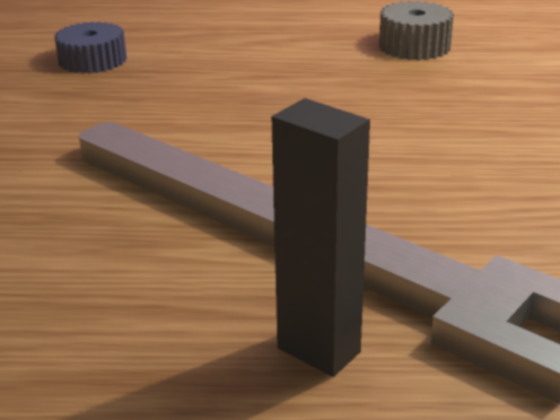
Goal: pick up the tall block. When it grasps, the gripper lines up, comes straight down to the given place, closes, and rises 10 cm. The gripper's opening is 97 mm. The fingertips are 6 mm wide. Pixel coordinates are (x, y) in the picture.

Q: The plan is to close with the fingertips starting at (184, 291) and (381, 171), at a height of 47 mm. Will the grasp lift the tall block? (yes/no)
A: yes
